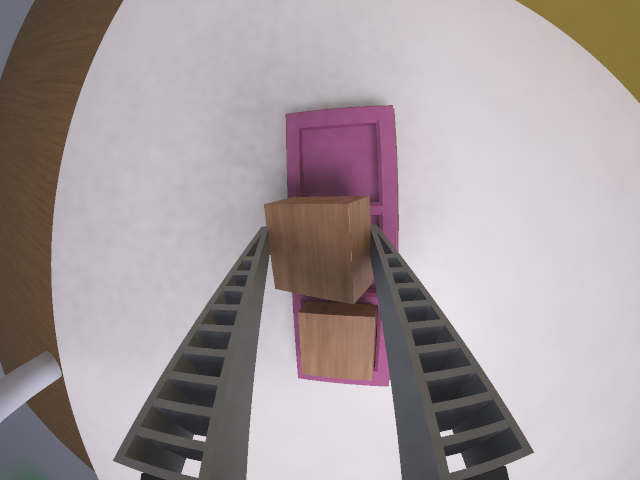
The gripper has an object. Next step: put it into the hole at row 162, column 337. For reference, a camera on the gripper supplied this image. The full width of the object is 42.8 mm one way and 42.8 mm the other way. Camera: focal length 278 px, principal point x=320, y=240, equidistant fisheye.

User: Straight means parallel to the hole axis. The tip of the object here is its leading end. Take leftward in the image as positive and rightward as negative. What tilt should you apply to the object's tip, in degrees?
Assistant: 16.7°

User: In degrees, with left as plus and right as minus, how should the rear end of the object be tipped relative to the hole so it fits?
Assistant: -16.7°

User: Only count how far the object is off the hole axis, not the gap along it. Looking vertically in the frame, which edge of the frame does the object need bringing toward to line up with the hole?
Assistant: The top edge

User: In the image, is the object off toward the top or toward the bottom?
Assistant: Bottom

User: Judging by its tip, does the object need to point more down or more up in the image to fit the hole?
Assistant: down

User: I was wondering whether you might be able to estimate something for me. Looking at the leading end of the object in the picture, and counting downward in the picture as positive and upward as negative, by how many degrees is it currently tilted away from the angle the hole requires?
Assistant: -8.0°
